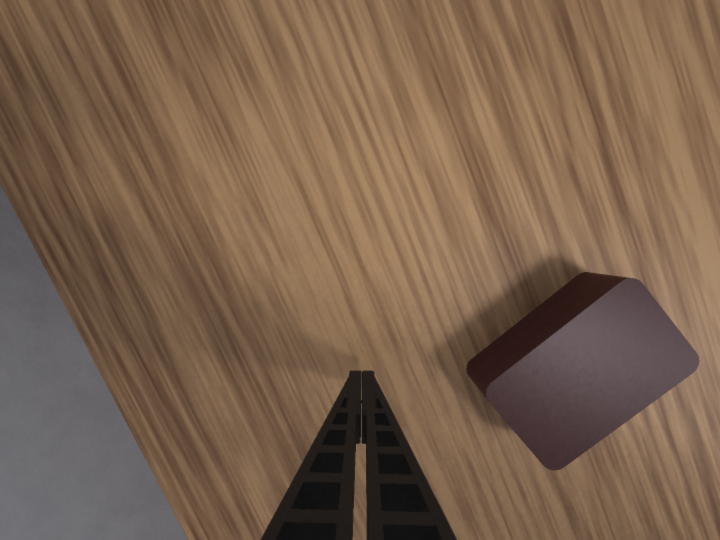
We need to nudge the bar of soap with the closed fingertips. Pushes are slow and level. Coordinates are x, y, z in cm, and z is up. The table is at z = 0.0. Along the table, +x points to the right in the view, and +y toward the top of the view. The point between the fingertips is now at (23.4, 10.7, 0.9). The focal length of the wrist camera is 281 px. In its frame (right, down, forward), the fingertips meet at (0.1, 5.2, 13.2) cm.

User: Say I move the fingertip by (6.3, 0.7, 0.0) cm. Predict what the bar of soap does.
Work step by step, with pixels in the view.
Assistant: The push goes from (361, 381) to (498, 369).
In the view, it goes mostly right.
The center of mass is at (571, 365). Projected to the push's height, it's at (567, 363).
The push's line passes through the center of mass.
Pushing right, through the center of mass, slides it with almost no turn.
Answer: It slides along with almost no turn.

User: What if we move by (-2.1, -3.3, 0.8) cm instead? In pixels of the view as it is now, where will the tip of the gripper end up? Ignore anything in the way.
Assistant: (314, 460)

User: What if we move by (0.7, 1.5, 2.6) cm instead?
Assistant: (381, 377)

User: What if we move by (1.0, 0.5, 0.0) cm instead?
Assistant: (384, 372)

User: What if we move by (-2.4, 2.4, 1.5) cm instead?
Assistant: (302, 343)

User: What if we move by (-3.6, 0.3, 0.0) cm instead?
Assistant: (284, 375)
